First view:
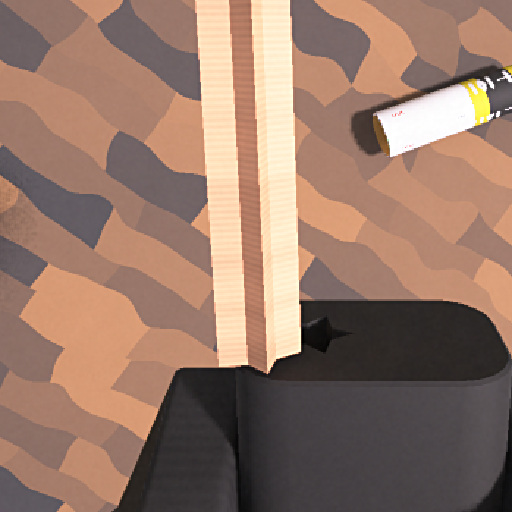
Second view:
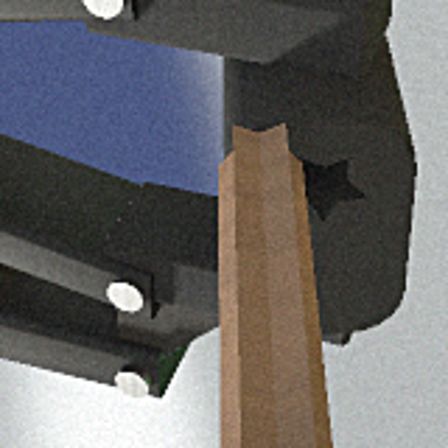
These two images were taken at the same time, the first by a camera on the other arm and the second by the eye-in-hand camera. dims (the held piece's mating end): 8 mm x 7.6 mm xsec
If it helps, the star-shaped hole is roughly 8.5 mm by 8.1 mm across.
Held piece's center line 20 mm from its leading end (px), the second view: (268, 297)
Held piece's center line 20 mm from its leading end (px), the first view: (248, 151)
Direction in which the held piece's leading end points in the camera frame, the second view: [0.00, -0.54, 0.84]
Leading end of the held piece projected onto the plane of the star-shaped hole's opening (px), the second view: (259, 145)
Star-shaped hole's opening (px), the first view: (313, 333)
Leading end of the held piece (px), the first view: (257, 354)
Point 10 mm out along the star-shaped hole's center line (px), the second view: (333, 255)
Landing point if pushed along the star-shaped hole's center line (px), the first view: (258, 364)

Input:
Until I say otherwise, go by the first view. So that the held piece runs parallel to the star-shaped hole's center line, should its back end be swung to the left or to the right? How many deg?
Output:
1° right

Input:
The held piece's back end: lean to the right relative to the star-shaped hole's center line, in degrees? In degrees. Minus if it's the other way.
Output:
-1
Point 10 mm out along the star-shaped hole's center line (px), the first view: (312, 245)
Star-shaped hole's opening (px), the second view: (324, 186)
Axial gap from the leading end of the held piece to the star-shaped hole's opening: 1 mm
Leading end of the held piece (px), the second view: (259, 152)

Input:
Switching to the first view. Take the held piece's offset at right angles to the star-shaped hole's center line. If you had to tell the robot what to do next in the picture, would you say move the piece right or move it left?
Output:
I'd say move it right.

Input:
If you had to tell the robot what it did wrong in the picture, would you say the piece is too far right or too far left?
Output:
I'd say it's too far left.

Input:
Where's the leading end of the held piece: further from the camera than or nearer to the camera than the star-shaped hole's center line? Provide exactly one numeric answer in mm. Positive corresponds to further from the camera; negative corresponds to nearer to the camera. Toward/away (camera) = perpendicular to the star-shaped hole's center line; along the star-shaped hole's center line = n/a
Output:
-6

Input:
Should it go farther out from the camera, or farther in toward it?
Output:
Farther out from the camera, 6 mm.

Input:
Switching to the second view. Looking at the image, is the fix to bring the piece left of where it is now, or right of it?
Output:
The fix is to bring it right.

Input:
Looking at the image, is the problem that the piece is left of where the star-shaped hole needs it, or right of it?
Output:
It's left of it.
